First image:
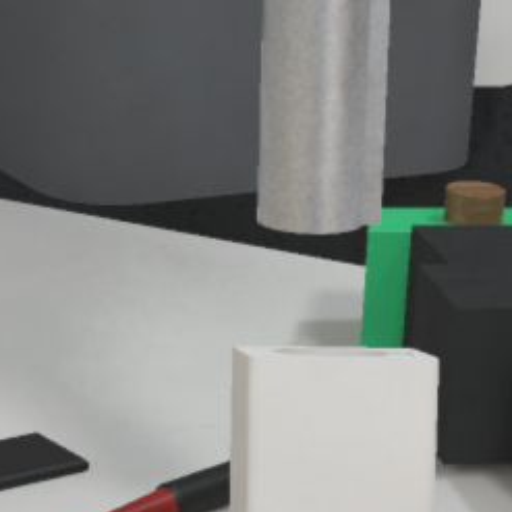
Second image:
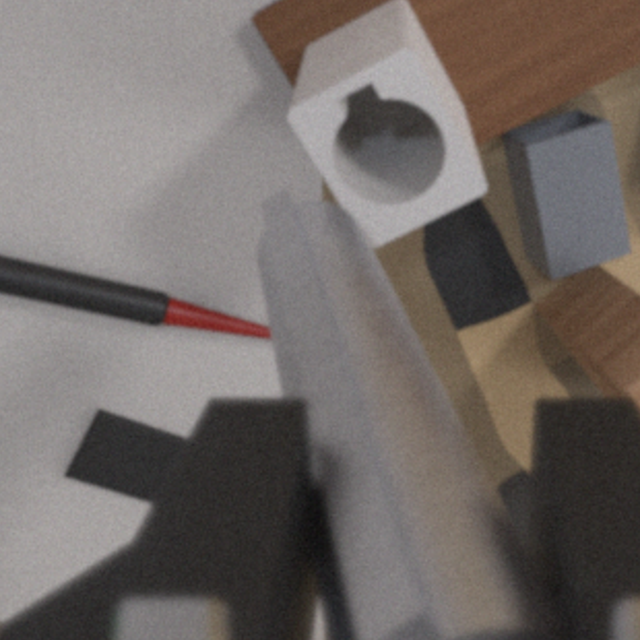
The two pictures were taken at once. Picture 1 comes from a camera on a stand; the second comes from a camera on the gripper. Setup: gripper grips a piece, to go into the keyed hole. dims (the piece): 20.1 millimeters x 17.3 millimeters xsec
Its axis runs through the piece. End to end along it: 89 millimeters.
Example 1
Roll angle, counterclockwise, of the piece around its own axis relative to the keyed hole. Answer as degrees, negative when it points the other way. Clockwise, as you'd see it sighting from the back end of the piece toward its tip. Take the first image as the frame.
2
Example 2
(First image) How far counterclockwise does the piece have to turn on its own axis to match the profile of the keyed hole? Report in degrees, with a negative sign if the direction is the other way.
-2
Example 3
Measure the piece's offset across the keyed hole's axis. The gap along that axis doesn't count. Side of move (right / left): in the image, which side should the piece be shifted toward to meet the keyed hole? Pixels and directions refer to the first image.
Right
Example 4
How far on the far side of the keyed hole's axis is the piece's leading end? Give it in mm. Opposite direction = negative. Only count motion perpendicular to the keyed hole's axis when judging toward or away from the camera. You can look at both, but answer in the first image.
14.8
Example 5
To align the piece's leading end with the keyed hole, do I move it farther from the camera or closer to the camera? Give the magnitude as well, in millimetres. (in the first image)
14.8 mm closer
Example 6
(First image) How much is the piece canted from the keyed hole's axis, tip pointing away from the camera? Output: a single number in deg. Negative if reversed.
12
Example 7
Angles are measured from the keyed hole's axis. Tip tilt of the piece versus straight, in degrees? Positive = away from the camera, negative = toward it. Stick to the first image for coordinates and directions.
+12°
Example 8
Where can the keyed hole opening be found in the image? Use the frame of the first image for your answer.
(333, 352)
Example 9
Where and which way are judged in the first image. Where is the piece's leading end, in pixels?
(309, 221)
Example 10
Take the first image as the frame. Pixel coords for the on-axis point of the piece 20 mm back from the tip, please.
(313, 100)
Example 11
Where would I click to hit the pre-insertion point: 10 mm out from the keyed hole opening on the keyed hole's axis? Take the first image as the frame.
(335, 289)
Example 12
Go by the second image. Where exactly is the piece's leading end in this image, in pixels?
(312, 252)
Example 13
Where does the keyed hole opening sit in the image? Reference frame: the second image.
(389, 152)
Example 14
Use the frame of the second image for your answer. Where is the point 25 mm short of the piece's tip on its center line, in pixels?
(336, 322)
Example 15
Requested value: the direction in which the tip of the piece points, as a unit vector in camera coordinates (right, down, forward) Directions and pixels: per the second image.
[-0.23, -0.30, 0.92]
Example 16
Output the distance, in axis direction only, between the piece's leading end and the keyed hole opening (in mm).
20.4
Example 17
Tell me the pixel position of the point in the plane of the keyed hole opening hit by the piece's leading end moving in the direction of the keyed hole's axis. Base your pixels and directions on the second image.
(319, 201)
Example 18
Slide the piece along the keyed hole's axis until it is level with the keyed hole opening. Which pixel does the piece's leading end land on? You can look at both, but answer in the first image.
(307, 345)
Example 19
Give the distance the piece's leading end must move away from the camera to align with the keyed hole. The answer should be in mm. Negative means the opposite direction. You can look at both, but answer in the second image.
-9.9
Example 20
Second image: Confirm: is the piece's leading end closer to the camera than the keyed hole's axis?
no
